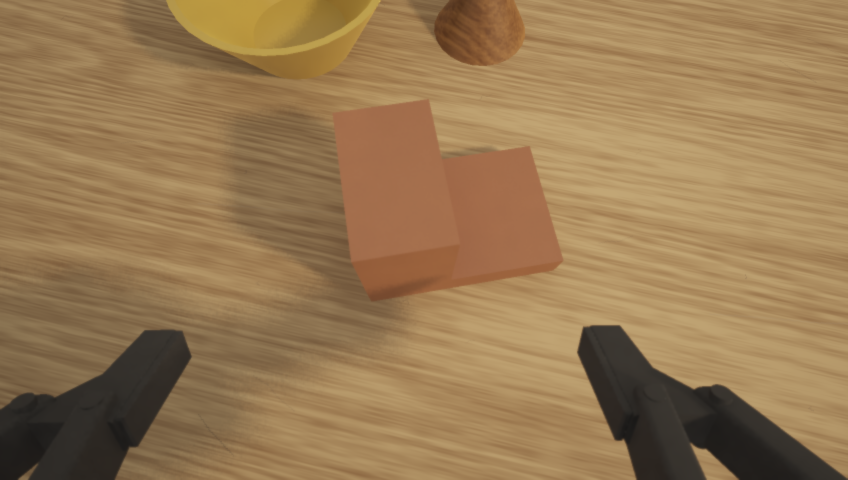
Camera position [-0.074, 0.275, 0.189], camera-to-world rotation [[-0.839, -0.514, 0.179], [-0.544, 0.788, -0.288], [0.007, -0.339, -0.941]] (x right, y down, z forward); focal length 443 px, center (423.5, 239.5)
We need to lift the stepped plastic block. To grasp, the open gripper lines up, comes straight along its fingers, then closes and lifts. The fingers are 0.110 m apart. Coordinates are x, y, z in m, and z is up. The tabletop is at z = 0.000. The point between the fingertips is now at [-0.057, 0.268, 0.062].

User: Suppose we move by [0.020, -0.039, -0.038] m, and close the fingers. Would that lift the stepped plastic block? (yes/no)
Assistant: yes

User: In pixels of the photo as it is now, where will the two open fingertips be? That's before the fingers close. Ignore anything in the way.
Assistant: [267, 243] and [545, 240]

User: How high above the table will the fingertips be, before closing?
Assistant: 0.024 m

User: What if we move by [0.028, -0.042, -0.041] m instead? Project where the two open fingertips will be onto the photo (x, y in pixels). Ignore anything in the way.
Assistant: [258, 229] and [529, 226]

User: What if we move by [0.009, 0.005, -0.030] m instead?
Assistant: [202, 351] and [521, 348]

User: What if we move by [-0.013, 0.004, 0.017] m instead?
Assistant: [183, 381] and [645, 375]
